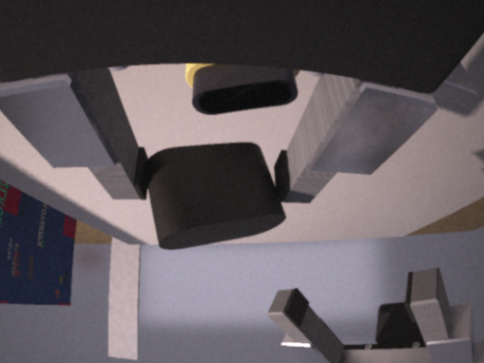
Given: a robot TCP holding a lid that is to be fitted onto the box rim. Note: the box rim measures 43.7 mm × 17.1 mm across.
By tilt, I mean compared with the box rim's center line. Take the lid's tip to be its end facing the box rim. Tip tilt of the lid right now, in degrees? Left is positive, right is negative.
+15°

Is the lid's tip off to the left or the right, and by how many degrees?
The left, 15°

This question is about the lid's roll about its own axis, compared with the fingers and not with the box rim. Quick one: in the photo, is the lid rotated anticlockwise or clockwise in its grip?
It's rotated clockwise in its grip.

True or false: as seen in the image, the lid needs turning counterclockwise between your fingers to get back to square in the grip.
True

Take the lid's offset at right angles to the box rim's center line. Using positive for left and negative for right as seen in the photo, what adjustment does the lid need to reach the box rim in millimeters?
-17 mm

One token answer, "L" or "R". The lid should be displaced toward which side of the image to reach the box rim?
R

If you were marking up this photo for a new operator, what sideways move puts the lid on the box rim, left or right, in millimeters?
Right, 17 mm

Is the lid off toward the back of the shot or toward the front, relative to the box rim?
Toward the back

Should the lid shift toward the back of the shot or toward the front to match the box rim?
Toward the front

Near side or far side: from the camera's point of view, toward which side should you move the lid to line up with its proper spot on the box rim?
Near side

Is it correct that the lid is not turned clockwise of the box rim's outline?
No

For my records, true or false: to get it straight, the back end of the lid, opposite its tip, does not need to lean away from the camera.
False

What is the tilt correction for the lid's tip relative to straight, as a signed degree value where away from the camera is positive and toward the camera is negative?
-4°

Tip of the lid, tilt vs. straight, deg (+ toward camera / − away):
-4°
